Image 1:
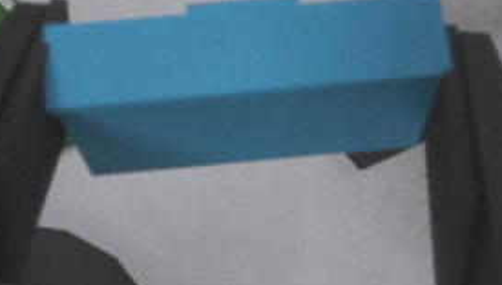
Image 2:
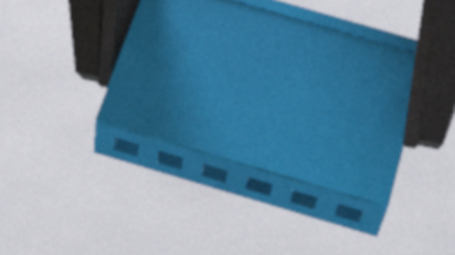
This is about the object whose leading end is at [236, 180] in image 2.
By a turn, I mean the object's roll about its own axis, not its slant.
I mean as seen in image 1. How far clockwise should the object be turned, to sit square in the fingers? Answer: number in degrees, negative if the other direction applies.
10
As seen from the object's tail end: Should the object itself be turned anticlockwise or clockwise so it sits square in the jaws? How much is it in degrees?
Clockwise, 10 deg
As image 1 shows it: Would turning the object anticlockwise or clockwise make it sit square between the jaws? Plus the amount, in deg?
Clockwise, 10 deg
